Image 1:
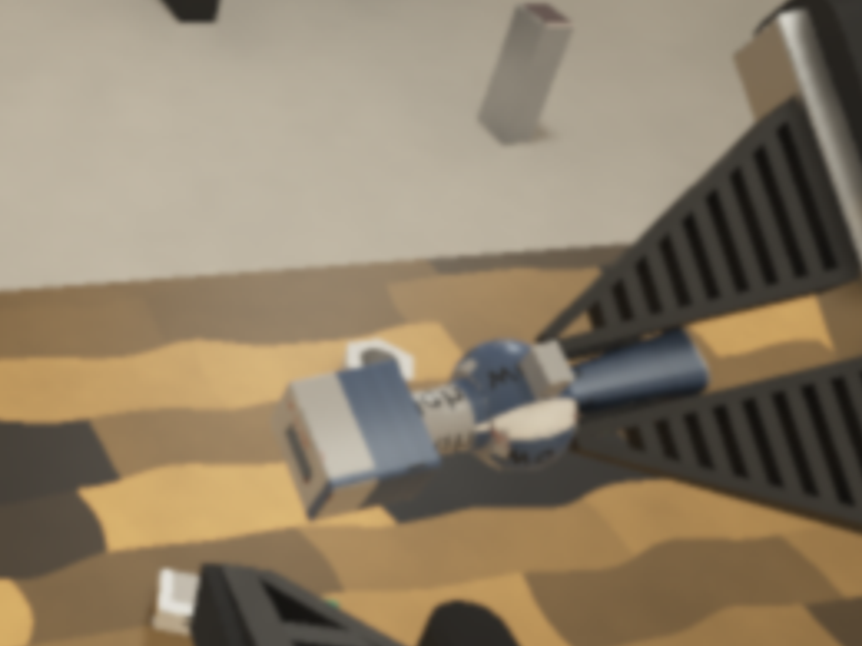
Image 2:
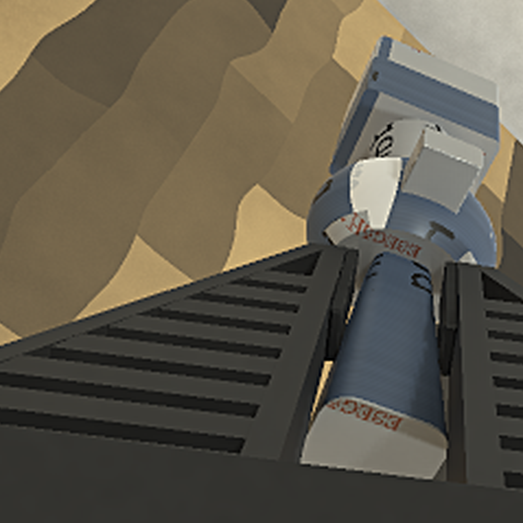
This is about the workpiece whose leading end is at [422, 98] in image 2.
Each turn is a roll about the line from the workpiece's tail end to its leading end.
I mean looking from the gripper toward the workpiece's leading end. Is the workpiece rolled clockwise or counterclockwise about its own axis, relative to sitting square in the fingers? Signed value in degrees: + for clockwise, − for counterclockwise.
17

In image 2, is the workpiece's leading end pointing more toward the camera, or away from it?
away
